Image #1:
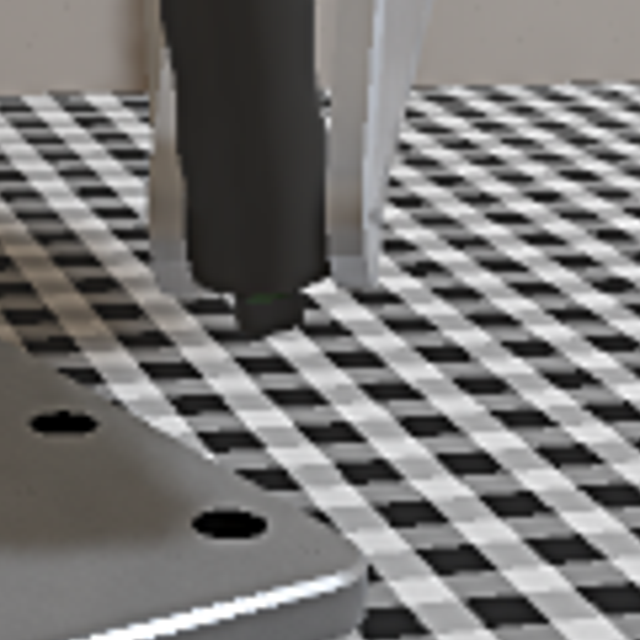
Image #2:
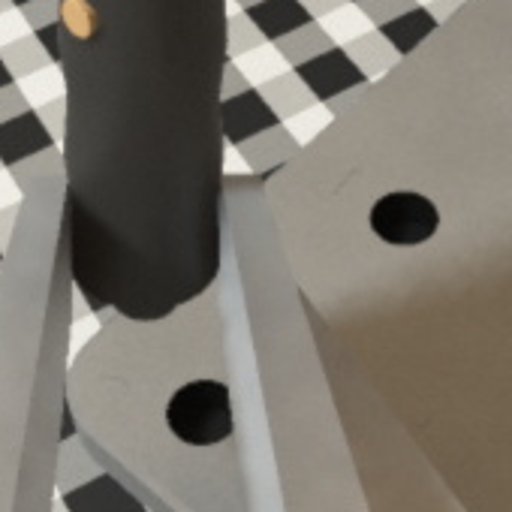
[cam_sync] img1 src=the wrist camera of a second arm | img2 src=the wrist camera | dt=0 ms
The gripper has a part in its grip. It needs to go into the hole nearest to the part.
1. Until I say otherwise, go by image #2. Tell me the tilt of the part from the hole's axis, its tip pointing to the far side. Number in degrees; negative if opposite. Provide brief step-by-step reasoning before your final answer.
Tip at [145, 295]
30 mm back along its center line: [143, 99]
If it were straight, that would be at [107, 126]
The difference has a component of 22.3 px to the far side
At about 7.06 px/mm, that's 22.3 / 7.06 = 3.2 mm
Its rear end leans asin(3.2 / 30) = 6° that way, so its tip points to the near side
Answer: -6

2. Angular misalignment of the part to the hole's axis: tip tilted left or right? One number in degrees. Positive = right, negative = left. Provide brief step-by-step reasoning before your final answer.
Tip at [145, 295]
30 mm back along its center line: [143, 99]
If it were straight, that would be at [107, 126]
The difference has a component of 41.3 px right
At about 9.51 px/mm, that's 41.3 / 9.51 = 4.3 mm
Its rear end leans asin(4.3 / 30) = 8° that way, so its tip points left
Answer: -8
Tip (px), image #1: [270, 321]
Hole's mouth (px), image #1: [229, 524]
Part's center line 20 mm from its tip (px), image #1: [254, 164]
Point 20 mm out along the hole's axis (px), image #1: [236, 373]
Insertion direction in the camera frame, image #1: [-0.05, 0.93, 0.37]
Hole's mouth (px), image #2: [203, 412]
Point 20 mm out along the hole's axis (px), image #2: [184, 322]
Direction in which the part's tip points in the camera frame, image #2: [0.01, 0.82, 0.58]
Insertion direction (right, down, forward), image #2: [0.14, 0.73, 0.67]
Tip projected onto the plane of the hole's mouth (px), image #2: [173, 418]
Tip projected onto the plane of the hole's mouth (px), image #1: [260, 525]

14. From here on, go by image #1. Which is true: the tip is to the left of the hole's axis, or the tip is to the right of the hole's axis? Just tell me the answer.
Right
